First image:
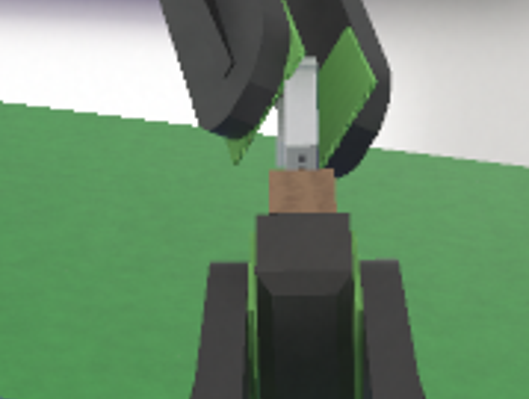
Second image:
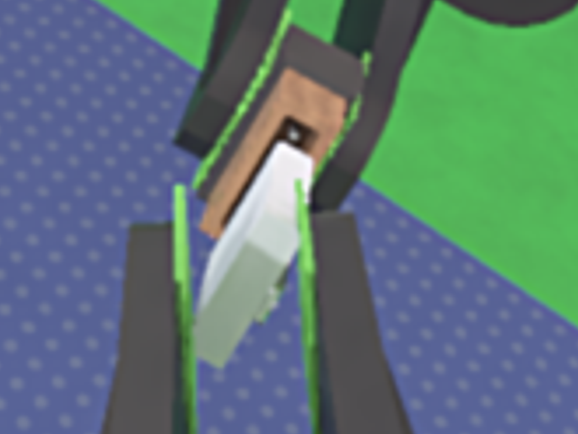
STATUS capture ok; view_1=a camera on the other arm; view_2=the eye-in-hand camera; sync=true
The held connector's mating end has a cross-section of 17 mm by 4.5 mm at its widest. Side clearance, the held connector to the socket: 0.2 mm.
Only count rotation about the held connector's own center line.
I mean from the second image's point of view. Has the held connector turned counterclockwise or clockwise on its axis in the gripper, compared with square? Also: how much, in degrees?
Clockwise, 32°
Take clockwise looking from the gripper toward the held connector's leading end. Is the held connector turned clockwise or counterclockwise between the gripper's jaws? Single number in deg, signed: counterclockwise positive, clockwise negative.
-32
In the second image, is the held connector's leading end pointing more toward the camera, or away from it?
Away
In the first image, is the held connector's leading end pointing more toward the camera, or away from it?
Toward
